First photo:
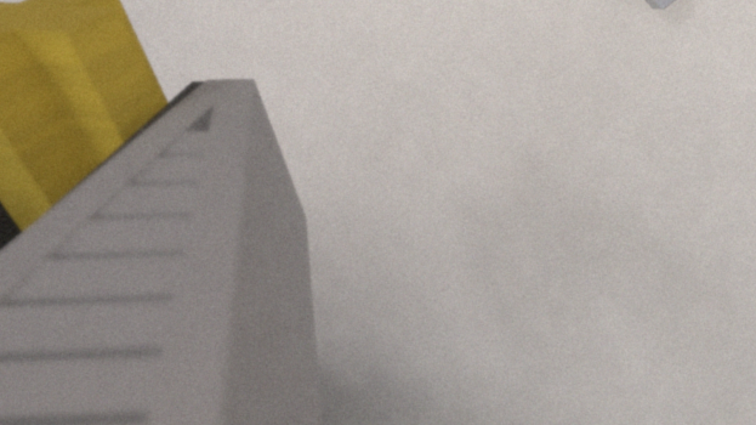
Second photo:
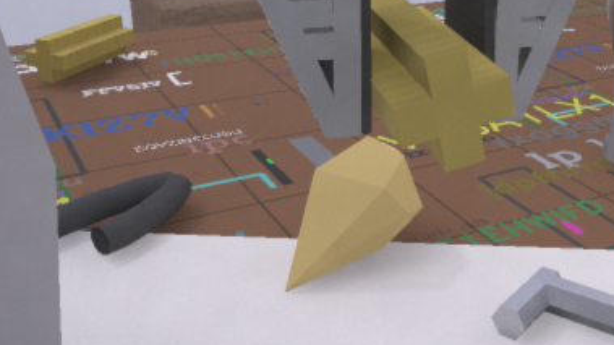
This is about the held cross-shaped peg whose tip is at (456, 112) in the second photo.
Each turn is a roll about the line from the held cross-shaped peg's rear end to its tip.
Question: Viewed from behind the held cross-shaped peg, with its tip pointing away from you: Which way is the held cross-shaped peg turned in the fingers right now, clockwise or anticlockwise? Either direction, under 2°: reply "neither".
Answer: Clockwise
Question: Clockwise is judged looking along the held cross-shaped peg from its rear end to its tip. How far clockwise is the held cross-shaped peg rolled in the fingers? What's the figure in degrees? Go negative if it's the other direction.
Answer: +12
